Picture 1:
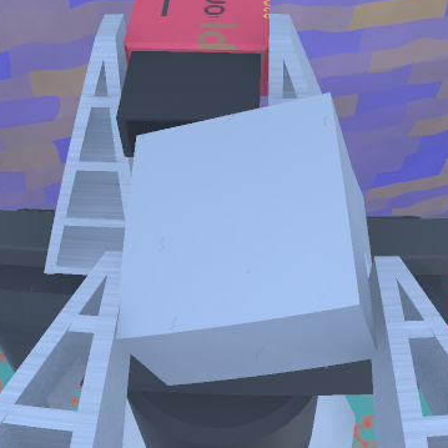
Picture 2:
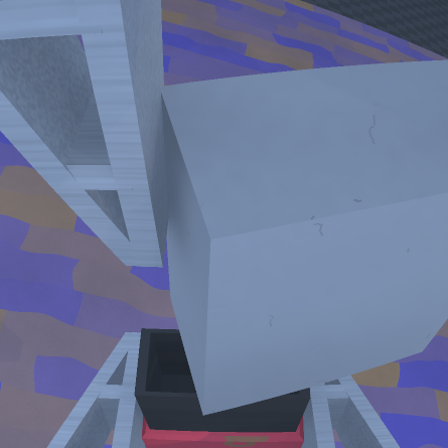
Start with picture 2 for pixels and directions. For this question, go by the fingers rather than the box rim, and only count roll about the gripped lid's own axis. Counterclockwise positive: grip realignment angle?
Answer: -17°

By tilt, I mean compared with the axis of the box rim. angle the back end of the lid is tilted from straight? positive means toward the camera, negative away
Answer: -2°

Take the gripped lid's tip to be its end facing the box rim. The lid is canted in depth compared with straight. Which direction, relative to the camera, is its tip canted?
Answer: Toward the camera

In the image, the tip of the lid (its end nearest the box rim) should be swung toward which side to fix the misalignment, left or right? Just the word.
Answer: right

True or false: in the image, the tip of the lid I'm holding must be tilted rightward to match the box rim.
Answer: True

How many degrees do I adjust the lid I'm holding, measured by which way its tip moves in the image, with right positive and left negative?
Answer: 3°

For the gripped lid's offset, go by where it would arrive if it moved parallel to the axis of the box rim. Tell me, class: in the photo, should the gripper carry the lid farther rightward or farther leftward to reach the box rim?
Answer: It should carry it farther leftward.

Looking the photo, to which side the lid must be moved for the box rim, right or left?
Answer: Left

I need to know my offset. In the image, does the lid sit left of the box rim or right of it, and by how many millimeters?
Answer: Right of it, 7.6 mm

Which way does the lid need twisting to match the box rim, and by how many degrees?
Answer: Clockwise, 17°

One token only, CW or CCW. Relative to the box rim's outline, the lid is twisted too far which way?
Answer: CCW

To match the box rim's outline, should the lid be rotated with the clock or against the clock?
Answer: with

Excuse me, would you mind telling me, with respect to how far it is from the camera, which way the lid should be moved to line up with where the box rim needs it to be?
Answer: Nearer the camera

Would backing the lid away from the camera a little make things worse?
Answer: Yes

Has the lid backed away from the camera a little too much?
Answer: Yes
